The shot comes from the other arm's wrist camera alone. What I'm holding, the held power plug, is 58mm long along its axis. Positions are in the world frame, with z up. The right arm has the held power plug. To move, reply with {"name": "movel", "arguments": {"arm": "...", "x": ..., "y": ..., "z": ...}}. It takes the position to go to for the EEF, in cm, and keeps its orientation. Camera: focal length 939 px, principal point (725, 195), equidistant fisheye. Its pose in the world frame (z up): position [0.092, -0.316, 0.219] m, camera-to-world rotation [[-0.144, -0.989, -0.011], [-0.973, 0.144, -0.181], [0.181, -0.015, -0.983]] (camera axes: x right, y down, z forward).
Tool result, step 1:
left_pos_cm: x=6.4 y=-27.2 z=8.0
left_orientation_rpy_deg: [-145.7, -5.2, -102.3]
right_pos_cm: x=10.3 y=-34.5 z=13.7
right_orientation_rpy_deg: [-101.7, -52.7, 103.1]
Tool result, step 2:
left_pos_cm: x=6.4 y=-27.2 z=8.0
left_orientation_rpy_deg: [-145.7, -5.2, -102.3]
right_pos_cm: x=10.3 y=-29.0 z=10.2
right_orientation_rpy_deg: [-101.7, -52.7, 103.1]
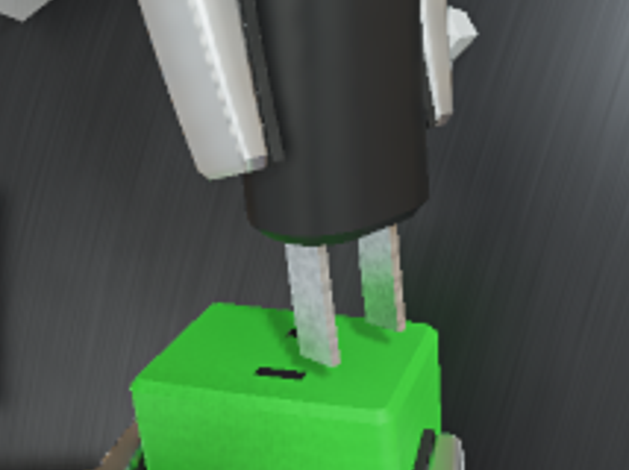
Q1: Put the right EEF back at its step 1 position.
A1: {"name": "movel", "arguments": {"arm": "right", "x": 10.3, "y": -34.5, "z": 13.7}}
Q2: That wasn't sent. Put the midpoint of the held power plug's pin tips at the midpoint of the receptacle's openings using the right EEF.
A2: {"name": "movel", "arguments": {"arm": "right", "x": 10.2, "y": -28.0, "z": 9.6}}
